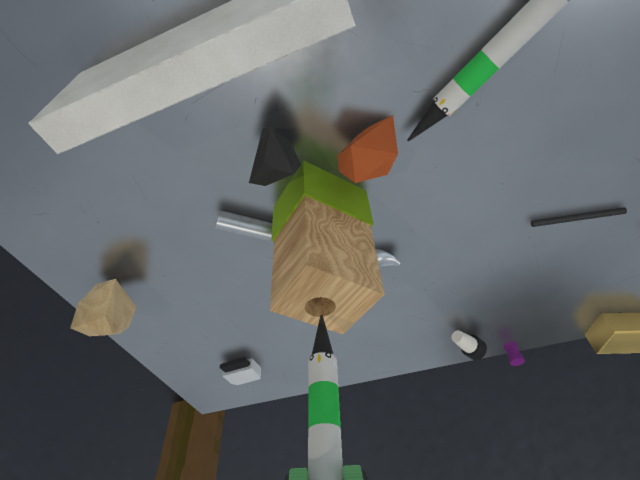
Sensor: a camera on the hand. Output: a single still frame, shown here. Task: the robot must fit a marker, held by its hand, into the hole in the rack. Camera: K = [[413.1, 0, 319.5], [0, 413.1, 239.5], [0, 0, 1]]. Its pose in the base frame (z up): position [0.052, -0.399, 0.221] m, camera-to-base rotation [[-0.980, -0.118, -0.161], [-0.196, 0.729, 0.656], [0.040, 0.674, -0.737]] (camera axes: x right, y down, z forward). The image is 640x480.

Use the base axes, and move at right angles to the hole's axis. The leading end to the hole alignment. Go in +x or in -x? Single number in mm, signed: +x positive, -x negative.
1
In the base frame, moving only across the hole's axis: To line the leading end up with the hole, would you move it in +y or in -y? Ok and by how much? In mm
-y, 3 mm
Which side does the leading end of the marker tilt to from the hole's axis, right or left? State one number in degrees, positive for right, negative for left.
1
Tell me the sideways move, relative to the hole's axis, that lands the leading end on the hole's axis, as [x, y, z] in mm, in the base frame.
[1.2, -3.0, 0.0]
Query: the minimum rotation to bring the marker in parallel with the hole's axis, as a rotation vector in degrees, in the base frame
[1, -1, 0]
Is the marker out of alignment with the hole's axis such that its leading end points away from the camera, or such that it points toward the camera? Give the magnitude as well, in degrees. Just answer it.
0°
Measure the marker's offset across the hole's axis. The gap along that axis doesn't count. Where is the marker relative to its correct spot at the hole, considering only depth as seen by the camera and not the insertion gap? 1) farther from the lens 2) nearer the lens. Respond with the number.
1
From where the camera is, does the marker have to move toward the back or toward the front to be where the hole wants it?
front
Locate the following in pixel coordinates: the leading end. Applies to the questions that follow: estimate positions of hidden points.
[321, 315]
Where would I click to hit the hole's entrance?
[320, 307]
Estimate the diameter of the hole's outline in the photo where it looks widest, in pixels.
31 px
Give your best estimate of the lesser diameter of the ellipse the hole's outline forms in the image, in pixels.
19 px
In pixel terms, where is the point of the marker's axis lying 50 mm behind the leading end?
[324, 411]
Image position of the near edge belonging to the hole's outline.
[319, 297]
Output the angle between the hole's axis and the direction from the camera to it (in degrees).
52°
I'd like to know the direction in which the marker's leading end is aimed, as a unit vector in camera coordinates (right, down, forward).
[-0.02, -0.68, 0.73]
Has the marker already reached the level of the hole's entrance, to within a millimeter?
no
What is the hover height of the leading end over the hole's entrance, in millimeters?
3 mm
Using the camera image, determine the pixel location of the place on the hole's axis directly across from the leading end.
[320, 311]
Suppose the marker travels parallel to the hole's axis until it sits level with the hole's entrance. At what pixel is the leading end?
[321, 311]
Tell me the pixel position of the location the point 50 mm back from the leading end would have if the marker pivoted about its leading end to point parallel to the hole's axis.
[326, 410]
